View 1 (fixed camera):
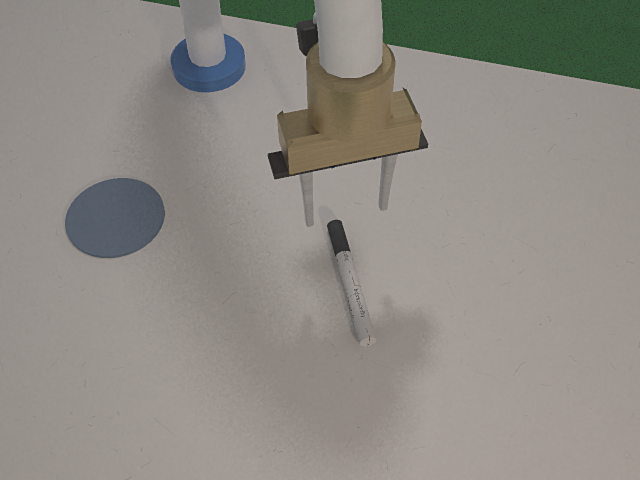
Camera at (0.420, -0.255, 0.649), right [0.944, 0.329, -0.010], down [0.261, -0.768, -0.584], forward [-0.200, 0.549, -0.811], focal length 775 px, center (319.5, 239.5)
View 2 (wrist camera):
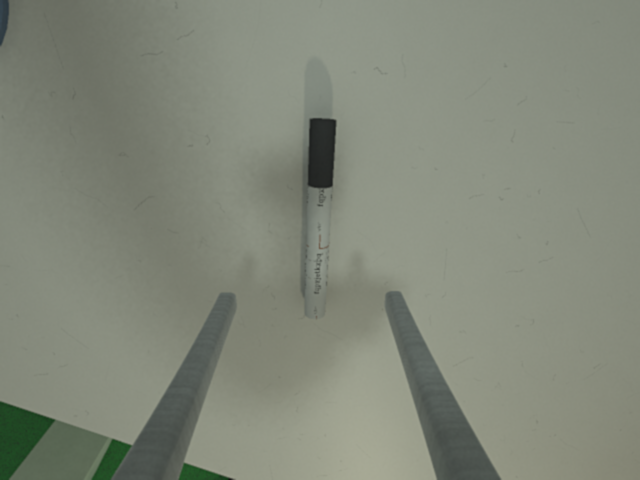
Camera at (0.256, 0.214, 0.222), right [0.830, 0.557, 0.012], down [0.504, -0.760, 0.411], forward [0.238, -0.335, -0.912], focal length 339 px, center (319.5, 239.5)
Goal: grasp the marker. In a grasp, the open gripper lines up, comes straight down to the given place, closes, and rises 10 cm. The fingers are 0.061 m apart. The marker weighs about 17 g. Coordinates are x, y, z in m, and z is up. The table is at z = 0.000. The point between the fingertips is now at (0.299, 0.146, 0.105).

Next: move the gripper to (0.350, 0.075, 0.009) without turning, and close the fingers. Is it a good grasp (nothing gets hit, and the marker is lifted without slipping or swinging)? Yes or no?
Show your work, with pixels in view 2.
Open fingertips: (278, 324) and (357, 324)
Their height above the table: 0.009 m
Way in: clear.
Between the pads: nothing. They close 0.005 m to the side of it.
Answer: No
